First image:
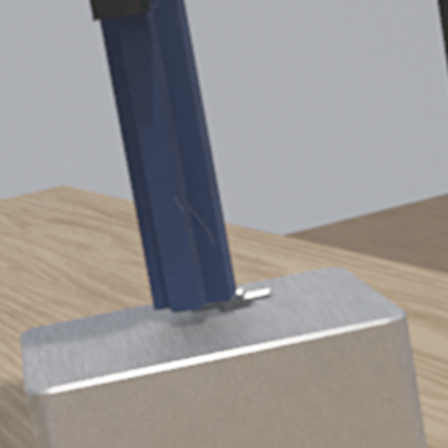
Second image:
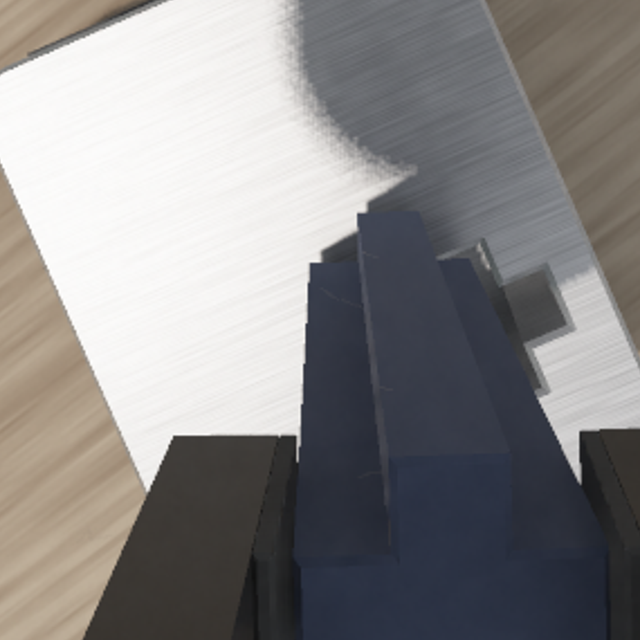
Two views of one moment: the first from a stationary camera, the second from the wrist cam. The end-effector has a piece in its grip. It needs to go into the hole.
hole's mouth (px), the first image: (232, 300)
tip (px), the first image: (196, 302)
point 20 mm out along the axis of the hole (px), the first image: (220, 235)
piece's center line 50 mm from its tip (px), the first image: (164, 133)
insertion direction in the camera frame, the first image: [0.18, 0.97, 0.16]
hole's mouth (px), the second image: (483, 329)
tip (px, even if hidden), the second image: (389, 290)
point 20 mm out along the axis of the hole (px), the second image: (494, 369)
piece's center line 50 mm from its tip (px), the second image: (410, 394)
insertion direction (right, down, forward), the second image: [0.02, -0.04, 1.00]
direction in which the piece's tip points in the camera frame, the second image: [-0.02, -0.03, 1.00]
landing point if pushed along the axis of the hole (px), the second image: (389, 283)
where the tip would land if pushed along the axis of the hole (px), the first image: (198, 315)
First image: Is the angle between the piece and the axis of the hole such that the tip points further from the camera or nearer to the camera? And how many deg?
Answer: nearer, 2 degrees
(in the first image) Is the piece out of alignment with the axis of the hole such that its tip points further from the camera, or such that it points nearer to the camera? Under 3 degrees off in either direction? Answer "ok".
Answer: ok
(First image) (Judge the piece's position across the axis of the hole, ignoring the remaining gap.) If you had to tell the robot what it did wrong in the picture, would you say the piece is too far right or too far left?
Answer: I'd say it's too far left.
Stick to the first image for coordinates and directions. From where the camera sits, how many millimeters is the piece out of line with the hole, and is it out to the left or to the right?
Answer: 10.5 mm, to the left
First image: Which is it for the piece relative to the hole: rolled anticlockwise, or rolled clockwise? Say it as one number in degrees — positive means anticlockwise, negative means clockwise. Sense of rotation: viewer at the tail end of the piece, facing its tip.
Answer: -22
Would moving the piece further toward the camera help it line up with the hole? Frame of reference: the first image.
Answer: No
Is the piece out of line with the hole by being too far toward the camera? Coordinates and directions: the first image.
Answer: Yes
